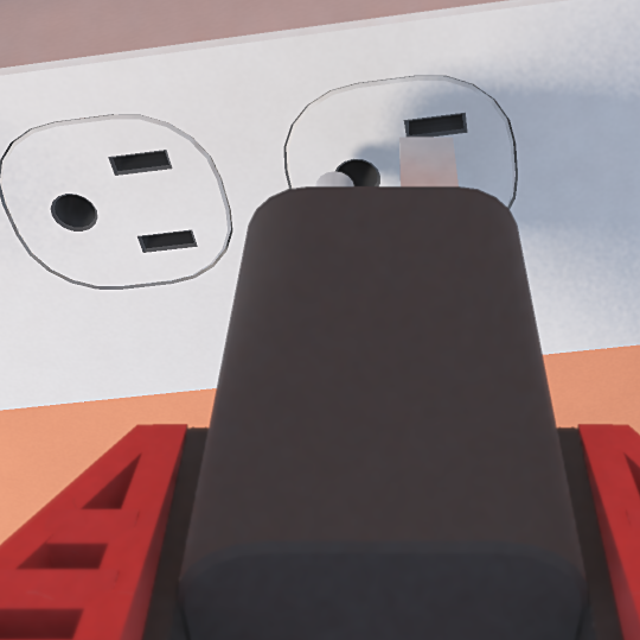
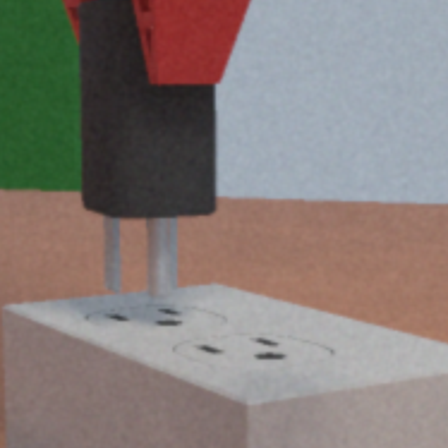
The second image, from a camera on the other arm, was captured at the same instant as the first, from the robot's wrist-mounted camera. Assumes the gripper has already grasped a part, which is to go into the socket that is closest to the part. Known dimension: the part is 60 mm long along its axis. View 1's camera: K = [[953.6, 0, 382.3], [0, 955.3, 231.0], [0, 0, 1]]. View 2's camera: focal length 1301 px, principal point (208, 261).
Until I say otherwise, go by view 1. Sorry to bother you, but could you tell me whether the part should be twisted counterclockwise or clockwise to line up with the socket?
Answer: Counterclockwise

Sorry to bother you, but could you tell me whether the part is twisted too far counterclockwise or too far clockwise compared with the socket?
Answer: Clockwise

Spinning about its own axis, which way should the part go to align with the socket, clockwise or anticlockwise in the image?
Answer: It should go anticlockwise.

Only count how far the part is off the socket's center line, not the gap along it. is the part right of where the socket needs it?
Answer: no

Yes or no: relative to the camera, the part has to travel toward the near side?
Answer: No

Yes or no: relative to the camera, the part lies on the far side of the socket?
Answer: No

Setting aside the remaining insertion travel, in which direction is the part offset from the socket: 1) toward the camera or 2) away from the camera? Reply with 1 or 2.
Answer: 1
